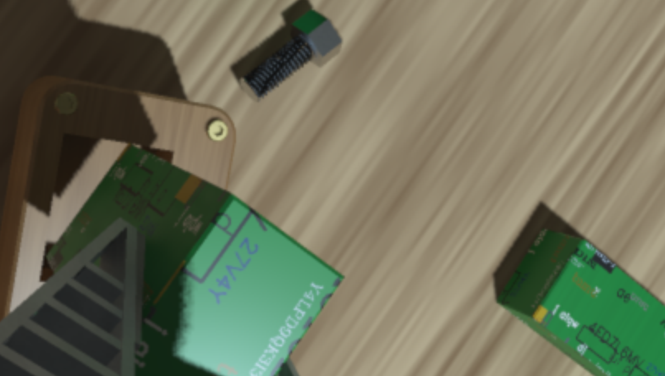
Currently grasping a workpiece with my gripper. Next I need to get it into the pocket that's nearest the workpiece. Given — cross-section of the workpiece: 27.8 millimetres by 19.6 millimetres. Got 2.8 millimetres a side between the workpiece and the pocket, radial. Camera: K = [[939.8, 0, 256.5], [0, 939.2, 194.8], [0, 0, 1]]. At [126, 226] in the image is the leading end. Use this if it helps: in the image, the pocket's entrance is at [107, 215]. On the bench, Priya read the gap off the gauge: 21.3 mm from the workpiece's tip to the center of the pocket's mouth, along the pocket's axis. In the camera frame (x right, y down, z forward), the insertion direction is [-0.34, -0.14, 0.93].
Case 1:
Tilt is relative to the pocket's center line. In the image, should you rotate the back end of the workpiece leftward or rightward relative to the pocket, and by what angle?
Rightward, 2°
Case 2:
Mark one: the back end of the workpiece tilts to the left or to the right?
left
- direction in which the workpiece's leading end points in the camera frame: [-0.31, -0.14, 0.94]
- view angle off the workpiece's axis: 14 deg
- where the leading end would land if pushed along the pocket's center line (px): [106, 209]
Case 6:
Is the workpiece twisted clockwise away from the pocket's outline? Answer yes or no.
Yes
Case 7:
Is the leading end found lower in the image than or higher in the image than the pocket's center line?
higher
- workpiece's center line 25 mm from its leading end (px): [151, 249]
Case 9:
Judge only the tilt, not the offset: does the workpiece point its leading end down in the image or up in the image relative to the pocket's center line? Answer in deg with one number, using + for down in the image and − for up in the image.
0
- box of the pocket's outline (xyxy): [38, 132, 174, 293]
